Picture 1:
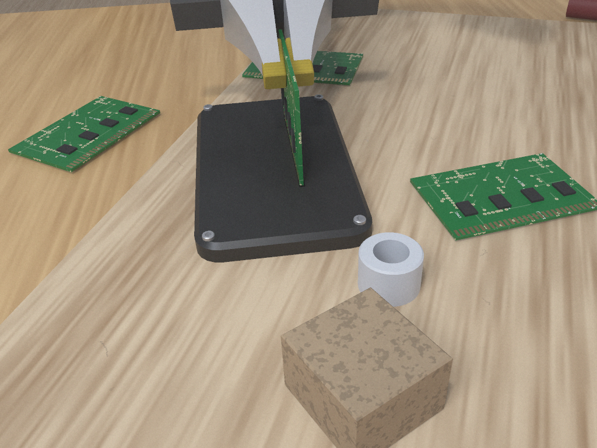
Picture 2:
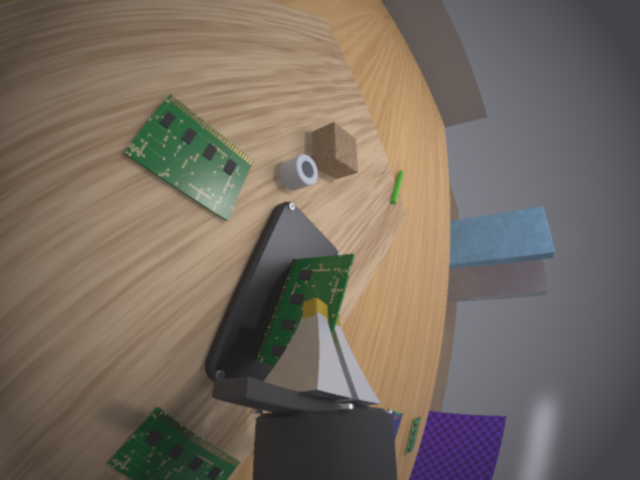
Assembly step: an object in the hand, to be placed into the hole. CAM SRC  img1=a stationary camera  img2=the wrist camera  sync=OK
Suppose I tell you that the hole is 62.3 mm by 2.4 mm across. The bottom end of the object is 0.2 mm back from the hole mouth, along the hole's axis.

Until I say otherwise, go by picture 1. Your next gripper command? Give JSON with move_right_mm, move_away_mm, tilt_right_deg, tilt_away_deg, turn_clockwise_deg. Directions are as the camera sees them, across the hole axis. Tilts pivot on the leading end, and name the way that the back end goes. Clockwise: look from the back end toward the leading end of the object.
{"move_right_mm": 0.2, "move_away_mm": -0.2, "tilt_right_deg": 0, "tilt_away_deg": 0, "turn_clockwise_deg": 0}
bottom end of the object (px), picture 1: (292, 146)
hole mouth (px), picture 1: (293, 147)
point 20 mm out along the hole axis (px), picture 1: (291, 105)
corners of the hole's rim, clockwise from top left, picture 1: (283, 114), (288, 114), (305, 186), (299, 186)
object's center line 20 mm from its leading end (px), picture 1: (290, 104)
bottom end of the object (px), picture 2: (276, 307)
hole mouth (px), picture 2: (275, 307)
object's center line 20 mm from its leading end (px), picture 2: (303, 310)
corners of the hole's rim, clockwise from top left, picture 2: (293, 258), (295, 260), (257, 361), (254, 359)
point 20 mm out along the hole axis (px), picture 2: (302, 309)
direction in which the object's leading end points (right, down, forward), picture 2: [-0.78, 0.11, 0.62]
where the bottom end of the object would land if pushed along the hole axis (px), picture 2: (275, 307)
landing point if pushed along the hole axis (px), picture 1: (292, 146)
